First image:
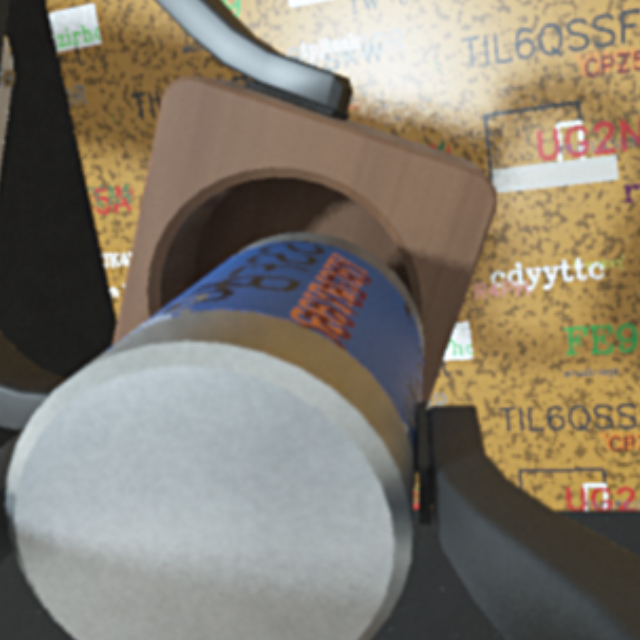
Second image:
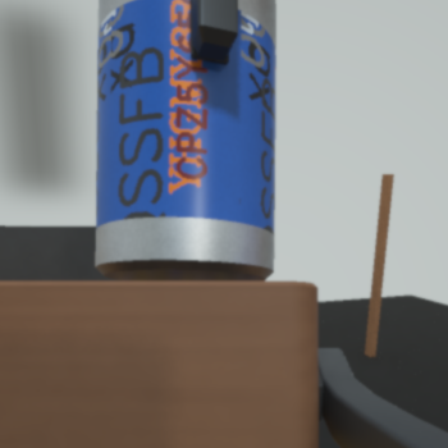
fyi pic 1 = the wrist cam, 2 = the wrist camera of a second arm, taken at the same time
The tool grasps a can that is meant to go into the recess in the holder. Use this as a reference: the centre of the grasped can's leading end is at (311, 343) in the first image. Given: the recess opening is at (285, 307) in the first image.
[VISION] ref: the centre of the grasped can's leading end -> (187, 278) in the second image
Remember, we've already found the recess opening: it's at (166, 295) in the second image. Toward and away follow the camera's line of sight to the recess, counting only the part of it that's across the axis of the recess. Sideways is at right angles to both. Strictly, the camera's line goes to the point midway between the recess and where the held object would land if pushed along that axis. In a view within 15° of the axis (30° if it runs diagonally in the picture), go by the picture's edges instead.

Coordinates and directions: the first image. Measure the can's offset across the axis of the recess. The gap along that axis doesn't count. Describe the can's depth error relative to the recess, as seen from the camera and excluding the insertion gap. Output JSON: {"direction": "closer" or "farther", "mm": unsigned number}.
{"direction": "farther", "mm": 2.6}
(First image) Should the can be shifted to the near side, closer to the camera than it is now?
Yes
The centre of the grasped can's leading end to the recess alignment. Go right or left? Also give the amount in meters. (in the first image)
left, 0.0081 m
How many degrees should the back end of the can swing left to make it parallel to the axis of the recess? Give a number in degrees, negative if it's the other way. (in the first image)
-1
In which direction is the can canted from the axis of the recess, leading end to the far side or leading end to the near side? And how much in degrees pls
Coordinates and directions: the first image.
near side, 1°
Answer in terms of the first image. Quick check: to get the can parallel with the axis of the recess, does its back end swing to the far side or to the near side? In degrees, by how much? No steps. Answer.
near side, 1°
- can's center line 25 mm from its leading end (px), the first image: (288, 386)
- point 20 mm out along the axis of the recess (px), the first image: (267, 335)
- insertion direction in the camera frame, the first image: [-0.03, -0.33, 0.94]
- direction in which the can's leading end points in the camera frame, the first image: [0.00, -0.33, 0.95]
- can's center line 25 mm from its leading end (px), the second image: (188, 185)
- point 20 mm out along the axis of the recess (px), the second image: (166, 216)
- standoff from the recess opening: 0.0052 m
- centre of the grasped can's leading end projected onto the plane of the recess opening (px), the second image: (187, 298)
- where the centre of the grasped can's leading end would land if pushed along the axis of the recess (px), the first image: (314, 336)
